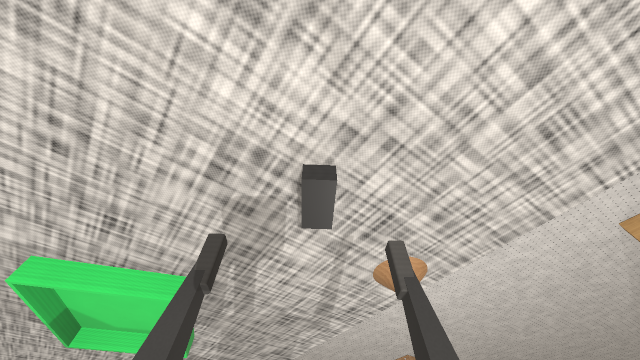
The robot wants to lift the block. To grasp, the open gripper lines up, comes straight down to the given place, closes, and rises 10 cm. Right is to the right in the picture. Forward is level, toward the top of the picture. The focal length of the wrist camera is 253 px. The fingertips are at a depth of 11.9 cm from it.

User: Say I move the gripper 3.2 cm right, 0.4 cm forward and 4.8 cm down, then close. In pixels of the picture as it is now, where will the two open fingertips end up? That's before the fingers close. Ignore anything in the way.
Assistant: [300, 171] and [422, 177]

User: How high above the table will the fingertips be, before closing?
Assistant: 0.8 cm

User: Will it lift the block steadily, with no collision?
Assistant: No.
